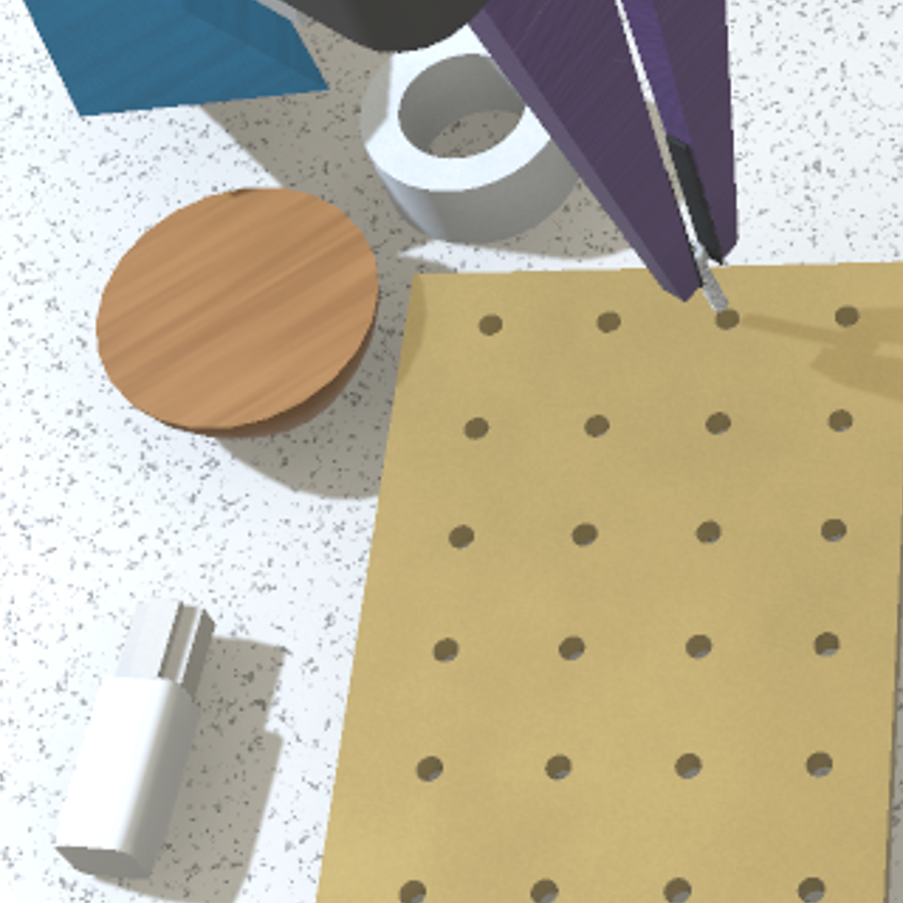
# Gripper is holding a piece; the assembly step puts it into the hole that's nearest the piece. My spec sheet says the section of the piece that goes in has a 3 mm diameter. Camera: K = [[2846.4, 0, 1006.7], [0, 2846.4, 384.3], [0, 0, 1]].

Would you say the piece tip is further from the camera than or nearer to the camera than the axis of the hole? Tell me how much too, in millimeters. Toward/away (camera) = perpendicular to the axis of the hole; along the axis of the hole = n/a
Further, 1 mm

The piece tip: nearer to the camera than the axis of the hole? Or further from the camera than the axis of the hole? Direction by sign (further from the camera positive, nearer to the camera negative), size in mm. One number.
1
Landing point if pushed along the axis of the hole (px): [724, 316]

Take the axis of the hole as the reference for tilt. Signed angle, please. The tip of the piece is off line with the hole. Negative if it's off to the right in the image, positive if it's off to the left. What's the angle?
-7°

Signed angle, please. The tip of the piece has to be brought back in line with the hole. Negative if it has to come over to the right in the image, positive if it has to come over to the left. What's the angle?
7°
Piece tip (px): [720, 305]

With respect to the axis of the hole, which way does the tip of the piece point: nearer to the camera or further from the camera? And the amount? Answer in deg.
Further, 1°
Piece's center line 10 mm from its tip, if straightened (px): [710, 273]
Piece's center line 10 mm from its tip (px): [704, 276]
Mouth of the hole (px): [727, 319]
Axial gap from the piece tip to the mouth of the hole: 4 mm
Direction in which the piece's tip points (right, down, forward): [0.19, 0.46, 0.87]
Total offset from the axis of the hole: 1 mm
